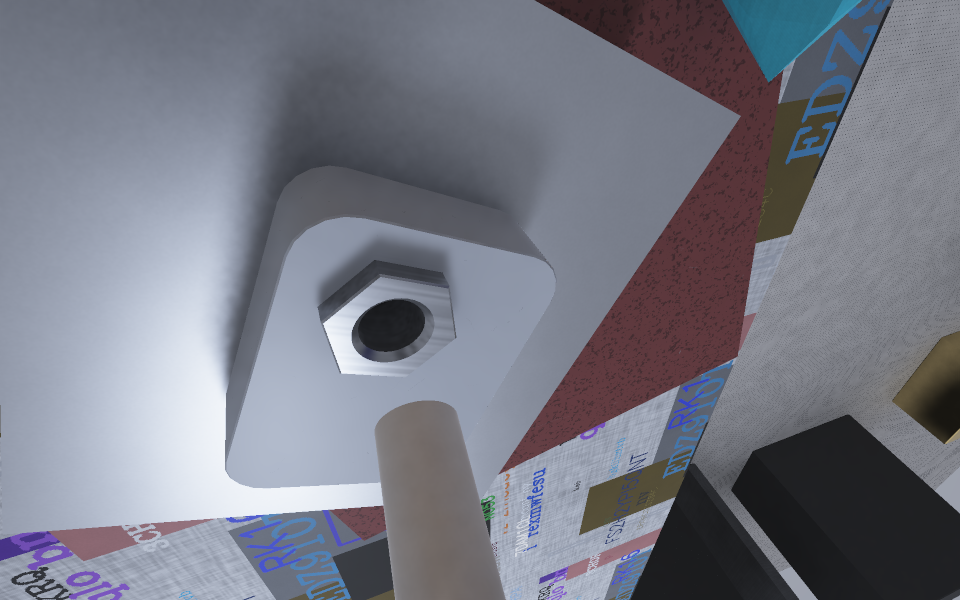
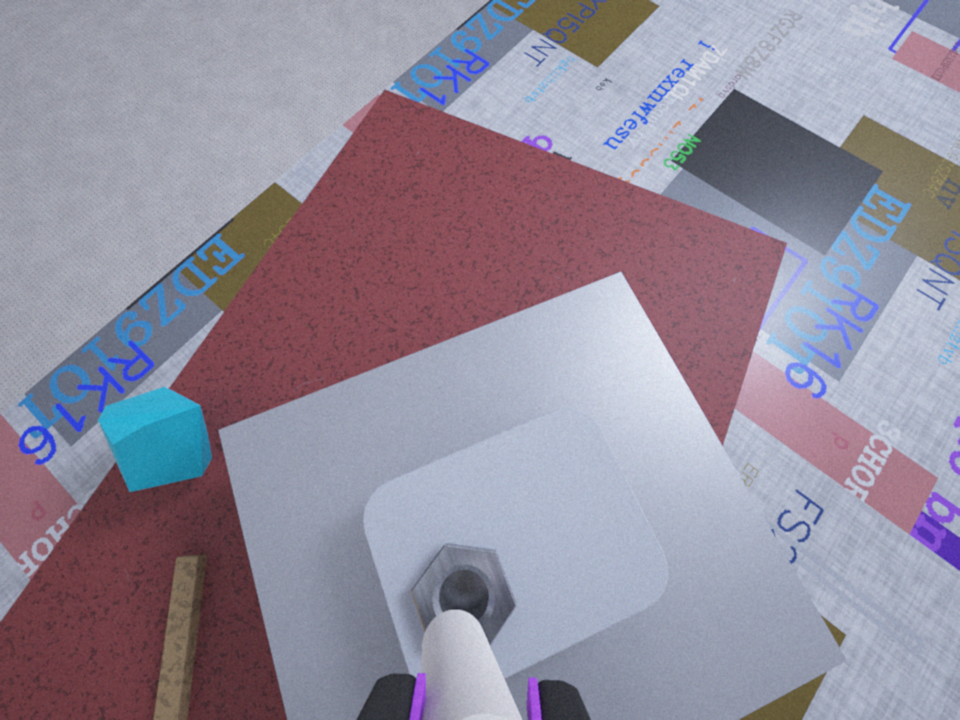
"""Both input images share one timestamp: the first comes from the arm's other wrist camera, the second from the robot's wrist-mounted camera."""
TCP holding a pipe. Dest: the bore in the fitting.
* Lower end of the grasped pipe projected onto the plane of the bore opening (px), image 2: [459, 614]
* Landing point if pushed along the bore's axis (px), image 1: [382, 320]
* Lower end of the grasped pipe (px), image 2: [453, 645]
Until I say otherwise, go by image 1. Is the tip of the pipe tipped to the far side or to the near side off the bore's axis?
Near side
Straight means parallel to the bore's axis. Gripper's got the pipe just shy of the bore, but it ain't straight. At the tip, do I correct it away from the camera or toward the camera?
Away
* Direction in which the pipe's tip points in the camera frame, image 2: [-0.12, 0.30, 0.95]
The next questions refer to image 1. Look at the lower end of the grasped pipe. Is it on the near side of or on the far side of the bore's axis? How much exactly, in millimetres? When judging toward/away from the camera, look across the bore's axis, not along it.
Near side, 4 mm
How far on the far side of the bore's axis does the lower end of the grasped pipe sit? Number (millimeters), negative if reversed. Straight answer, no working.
-4
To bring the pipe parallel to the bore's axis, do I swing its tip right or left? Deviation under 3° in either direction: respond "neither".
Left
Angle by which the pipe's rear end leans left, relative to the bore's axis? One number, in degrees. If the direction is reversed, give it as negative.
6
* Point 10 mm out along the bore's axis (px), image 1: [405, 365]
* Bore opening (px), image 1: [393, 331]
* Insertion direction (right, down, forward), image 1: [-0.35, -0.60, 0.72]
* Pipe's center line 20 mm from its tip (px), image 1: [441, 551]
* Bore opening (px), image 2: [463, 598]
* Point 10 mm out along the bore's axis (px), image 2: [462, 606]
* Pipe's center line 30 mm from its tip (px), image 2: [466, 708]
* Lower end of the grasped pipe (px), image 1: [417, 425]
